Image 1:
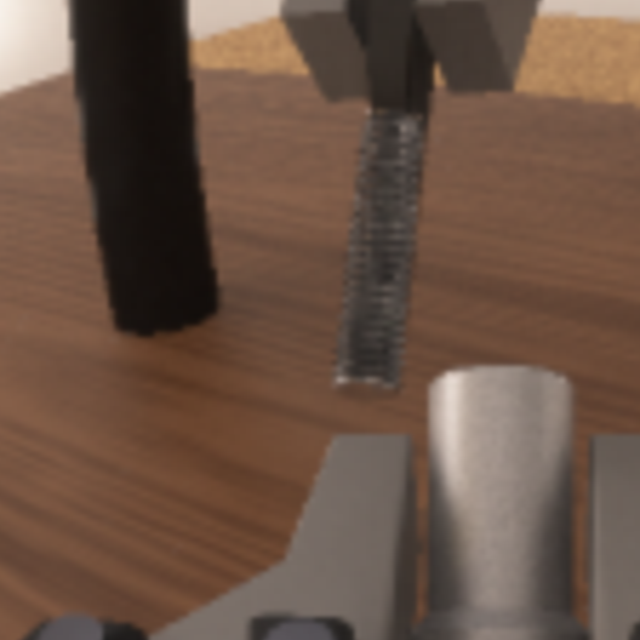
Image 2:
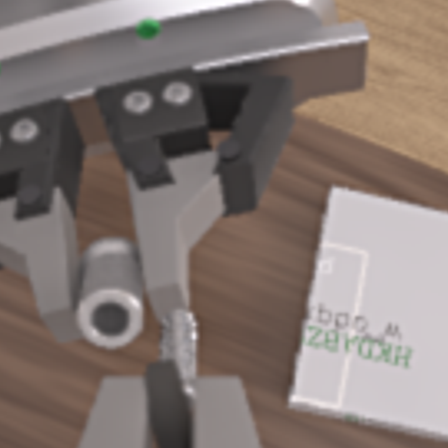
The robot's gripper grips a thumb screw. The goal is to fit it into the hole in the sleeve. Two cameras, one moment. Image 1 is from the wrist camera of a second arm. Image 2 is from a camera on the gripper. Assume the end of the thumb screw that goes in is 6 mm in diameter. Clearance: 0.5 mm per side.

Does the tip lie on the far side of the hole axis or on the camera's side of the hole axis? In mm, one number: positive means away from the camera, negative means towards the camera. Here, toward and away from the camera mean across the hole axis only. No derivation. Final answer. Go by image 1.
+4.4
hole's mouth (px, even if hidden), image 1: (501, 384)
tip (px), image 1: (366, 392)
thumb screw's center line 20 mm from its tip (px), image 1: (390, 168)
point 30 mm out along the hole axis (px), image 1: (505, 51)
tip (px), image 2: (178, 324)
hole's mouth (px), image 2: (110, 320)
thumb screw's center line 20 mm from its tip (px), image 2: (175, 384)
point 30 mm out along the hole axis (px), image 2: (103, 417)
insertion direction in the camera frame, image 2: [-0.08, -0.53, 0.85]
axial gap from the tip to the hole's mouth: 0.3 mm
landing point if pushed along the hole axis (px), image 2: (178, 323)
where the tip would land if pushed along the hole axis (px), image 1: (366, 395)
